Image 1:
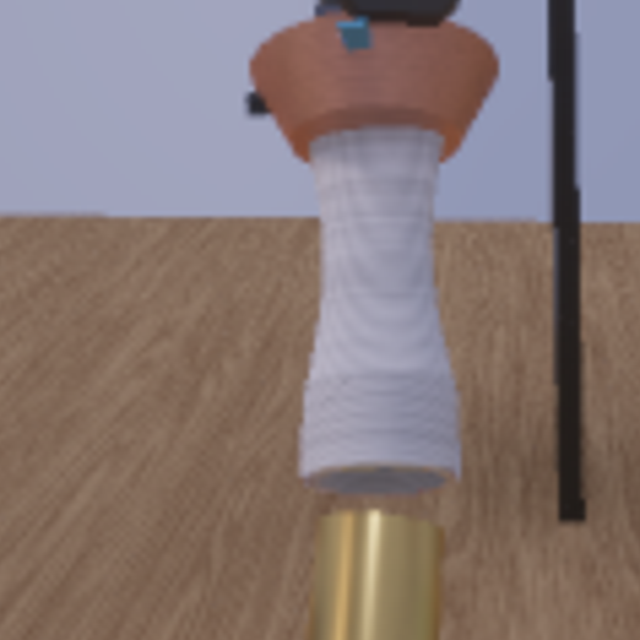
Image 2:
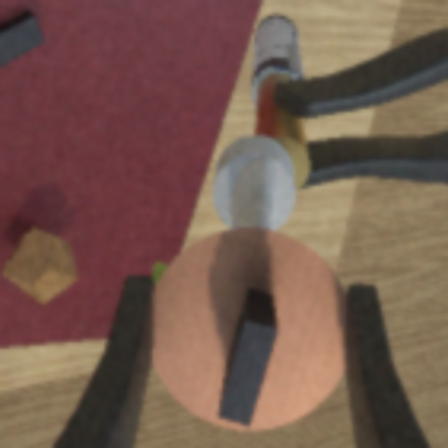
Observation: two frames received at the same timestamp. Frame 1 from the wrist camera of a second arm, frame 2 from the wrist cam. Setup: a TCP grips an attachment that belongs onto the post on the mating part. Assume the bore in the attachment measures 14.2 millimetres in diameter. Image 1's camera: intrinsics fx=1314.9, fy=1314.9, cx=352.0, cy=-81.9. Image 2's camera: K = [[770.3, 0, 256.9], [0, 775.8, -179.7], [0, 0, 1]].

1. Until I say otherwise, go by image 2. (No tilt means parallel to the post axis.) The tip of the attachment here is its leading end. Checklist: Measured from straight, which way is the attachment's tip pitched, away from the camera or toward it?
The tip is pitched 5.1° toward the camera.

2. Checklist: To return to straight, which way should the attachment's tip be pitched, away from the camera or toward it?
The tip should be pitched 5.1° away from the camera.

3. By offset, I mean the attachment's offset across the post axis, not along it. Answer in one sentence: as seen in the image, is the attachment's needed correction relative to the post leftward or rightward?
Its needed correction is rightward.

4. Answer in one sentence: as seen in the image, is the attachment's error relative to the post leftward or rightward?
Its error is leftward.

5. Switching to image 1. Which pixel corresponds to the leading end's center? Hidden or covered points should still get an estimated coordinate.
[381, 481]

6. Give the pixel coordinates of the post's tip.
[380, 526]

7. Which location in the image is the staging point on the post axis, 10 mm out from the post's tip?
[386, 426]

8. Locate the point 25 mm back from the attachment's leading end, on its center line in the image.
[377, 259]

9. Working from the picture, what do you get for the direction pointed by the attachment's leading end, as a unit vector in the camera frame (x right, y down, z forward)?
[0.01, 0.83, -0.56]

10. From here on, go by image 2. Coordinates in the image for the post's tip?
[281, 166]

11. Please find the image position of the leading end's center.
[254, 173]

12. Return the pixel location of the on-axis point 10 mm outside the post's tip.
[281, 184]

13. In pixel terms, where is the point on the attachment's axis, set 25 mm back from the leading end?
[252, 238]

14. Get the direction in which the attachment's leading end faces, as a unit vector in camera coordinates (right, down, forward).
[0.01, -0.04, 1.00]

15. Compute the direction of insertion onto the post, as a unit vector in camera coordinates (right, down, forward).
[0.02, 0.05, 1.00]

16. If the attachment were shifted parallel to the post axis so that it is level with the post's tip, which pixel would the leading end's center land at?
[255, 163]

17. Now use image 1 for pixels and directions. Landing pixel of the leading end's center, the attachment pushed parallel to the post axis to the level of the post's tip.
[378, 537]
